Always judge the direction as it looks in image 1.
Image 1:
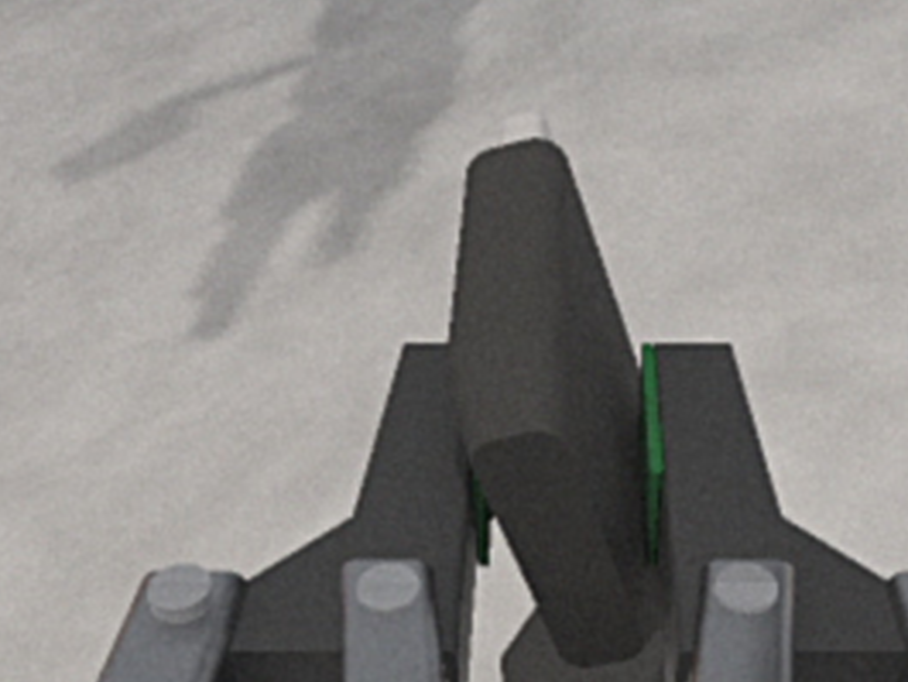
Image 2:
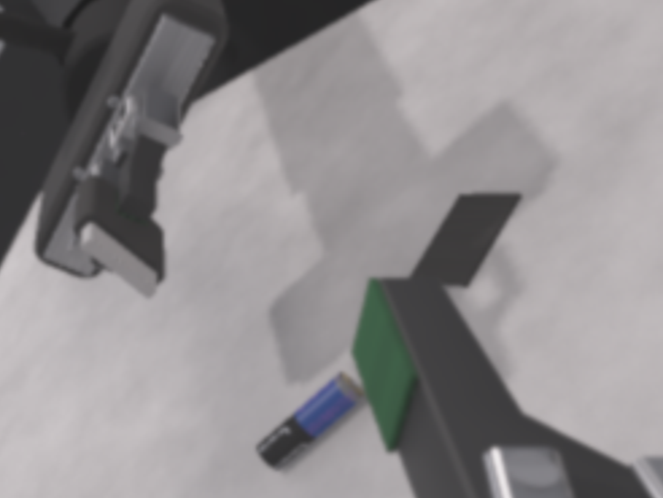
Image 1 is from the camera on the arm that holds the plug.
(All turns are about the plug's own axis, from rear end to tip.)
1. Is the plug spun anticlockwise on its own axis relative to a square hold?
yes
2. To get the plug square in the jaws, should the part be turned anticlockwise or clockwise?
clockwise
